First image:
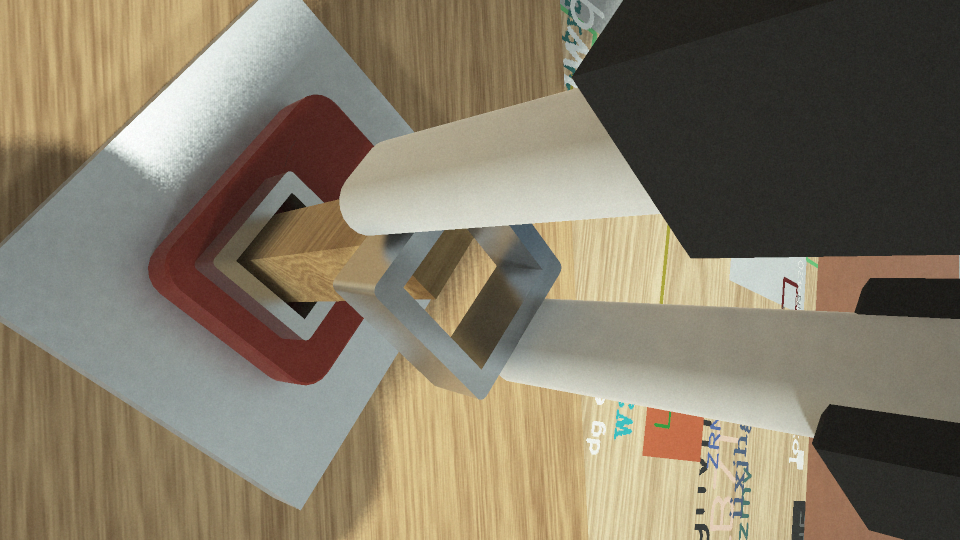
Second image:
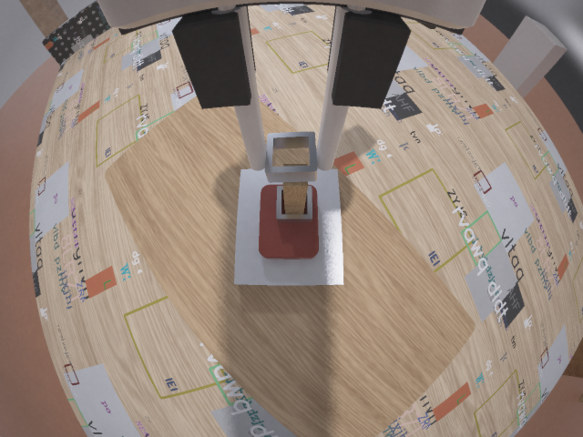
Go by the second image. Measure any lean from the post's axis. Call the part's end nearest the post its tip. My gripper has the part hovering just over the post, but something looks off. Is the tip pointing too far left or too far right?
Too far right.
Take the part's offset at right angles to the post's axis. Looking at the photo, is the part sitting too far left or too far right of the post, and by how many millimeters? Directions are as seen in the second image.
Too far left, 2.1 mm
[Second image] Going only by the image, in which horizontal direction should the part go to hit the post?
Rightward
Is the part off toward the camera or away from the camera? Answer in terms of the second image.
away from the camera
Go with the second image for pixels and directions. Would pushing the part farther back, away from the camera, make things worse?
Yes
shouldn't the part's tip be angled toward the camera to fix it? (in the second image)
no
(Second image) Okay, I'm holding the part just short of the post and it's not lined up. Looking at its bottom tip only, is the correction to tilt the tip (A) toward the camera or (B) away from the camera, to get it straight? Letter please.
B
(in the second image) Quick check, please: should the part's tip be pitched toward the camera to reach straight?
No
